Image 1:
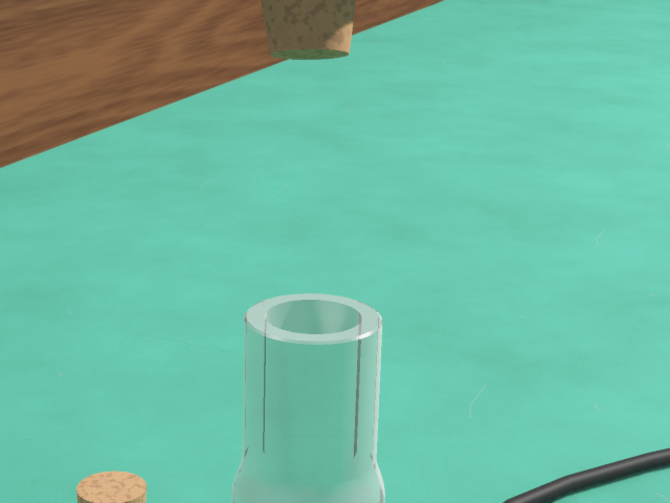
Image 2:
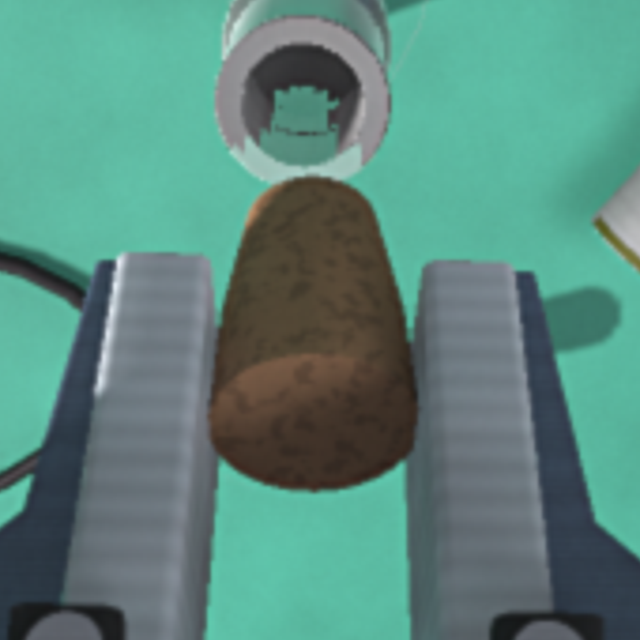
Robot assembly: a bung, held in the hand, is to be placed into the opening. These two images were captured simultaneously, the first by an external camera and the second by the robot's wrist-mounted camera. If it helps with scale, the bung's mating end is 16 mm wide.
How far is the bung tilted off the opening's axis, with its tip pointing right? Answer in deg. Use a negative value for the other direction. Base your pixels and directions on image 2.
-2
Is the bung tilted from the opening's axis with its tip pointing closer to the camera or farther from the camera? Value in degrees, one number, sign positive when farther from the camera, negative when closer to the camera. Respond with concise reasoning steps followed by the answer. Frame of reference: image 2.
Tip at [312, 229]
20 mm back along its center line: [313, 386]
If it were straight, that would be at [308, 325]
The difference has a component of 66.5 px farther from the camera
At about 10.98 px/mm, that's 66.5 / 10.98 = 6.1 mm
Its rear end leans asin(6.1 / 20) = 18° that way, so its tip points closer to the camera
Answer: -18
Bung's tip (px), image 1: [309, 54]
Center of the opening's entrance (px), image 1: [313, 316]
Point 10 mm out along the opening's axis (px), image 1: [314, 259]
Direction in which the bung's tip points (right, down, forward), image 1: [0.01, 1.00, 0.01]
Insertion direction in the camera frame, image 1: [-0.03, 0.95, 0.31]
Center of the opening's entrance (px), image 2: [302, 106]
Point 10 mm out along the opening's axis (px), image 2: [301, 129]
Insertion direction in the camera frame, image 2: [-0.01, -0.49, 0.87]
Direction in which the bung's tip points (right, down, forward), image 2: [-0.02, -0.73, 0.68]
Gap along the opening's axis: 44.0 mm
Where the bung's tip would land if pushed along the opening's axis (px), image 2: [316, 103]
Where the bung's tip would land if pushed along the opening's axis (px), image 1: [302, 317]
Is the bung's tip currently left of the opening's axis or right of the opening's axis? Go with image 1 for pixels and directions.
Left
